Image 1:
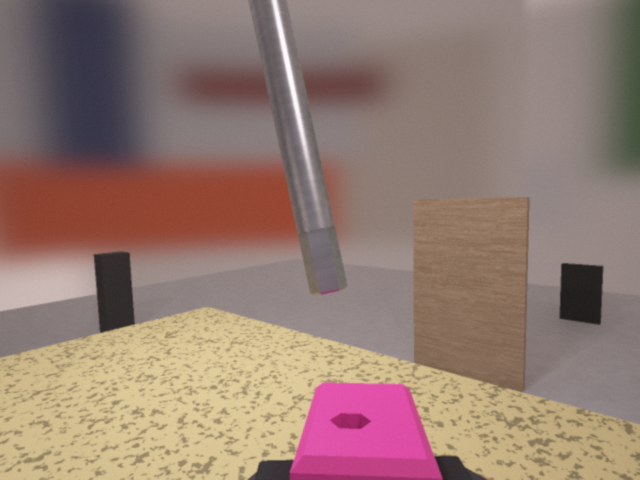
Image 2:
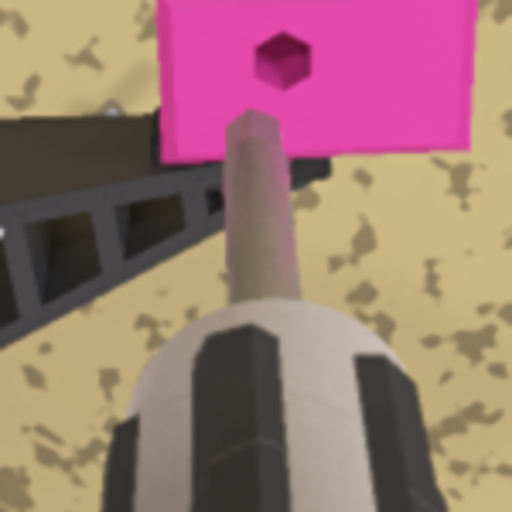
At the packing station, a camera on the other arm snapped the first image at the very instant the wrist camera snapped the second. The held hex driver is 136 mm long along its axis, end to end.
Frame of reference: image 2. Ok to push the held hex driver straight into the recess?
Not yet. Tilt the held hex driver's tail end 11 degrees away from the viewer, pivoting on its tip. Roll it 7 degrees clockwise, as seen from its tail end. Shift the held hex driver 3.6 mm to the right and 3.2 mm away from the viewer. Then guide it straight in.
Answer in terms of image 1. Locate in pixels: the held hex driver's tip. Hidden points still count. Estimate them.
[329, 291]
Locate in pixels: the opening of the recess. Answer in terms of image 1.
[350, 420]
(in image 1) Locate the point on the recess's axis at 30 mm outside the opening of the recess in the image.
[347, 241]
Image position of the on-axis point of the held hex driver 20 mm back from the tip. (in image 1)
[303, 169]
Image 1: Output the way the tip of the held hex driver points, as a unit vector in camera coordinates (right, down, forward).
[0.21, 0.98, -0.03]
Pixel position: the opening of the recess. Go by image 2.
[283, 61]
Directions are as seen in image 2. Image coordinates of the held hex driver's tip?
[254, 136]
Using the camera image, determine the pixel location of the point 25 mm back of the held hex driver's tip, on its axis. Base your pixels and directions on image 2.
[259, 220]
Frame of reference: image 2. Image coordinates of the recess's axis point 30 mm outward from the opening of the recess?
[297, 203]
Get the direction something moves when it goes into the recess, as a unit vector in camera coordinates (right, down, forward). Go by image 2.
[-0.02, -0.66, 0.75]
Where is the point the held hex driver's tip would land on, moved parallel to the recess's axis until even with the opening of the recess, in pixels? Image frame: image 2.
[246, 36]
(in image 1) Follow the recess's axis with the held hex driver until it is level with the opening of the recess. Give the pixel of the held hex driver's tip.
[331, 430]
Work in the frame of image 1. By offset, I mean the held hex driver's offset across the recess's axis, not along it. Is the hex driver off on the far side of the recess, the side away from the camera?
No
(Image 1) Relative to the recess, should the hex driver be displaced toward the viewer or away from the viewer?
Away from the viewer
